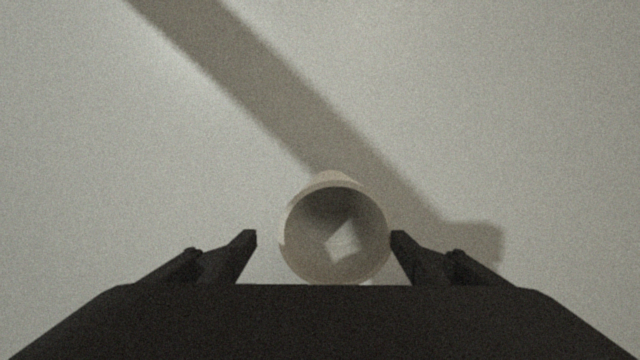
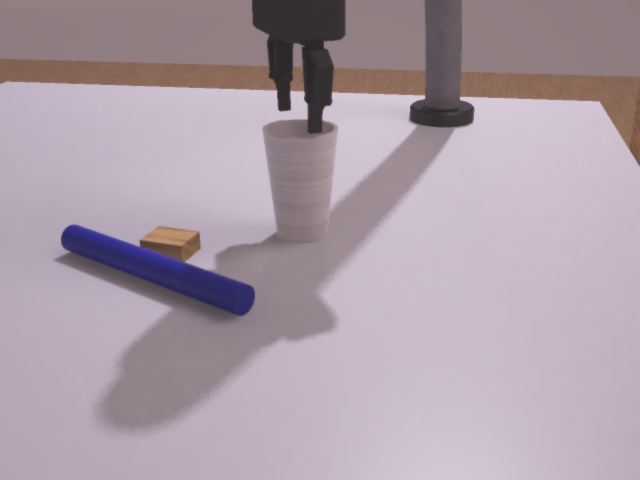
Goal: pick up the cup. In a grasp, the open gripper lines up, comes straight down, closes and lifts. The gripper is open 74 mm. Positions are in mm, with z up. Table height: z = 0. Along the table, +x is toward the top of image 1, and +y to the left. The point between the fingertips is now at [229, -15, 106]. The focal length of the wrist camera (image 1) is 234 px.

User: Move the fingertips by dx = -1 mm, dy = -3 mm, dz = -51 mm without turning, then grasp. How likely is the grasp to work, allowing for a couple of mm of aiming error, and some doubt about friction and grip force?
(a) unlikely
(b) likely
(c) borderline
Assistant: c
